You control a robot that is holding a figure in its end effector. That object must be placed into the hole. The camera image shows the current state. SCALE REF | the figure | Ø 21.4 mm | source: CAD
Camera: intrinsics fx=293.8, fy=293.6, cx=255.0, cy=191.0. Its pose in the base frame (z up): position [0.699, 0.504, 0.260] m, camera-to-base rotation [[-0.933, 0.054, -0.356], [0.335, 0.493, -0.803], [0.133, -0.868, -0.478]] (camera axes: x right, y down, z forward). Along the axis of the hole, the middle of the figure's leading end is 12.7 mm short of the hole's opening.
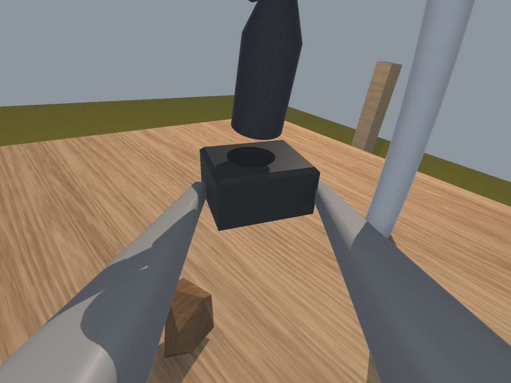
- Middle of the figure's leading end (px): (256, 128)
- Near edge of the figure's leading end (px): (255, 139)
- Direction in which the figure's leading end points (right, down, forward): [-0.16, 0.79, 0.59]
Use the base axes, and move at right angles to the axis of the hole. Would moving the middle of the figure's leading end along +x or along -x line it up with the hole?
+x
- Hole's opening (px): (250, 156)
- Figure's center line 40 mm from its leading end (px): (275, 18)
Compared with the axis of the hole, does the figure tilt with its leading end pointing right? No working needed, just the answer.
No
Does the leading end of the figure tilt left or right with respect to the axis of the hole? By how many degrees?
Left, 6.9 degrees
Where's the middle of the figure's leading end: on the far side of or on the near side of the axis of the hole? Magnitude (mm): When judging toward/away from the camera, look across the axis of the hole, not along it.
Near side, 0.1 mm
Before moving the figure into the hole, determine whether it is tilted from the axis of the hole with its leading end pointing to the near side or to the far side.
Far side
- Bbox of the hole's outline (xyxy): [226, 146, 275, 167]
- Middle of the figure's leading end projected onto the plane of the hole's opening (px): (255, 156)
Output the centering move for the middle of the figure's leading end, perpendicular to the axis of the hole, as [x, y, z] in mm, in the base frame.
[1.7, -0.7, -0.2]
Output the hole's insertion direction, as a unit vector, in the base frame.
[-0.10, 0.00, -1.00]
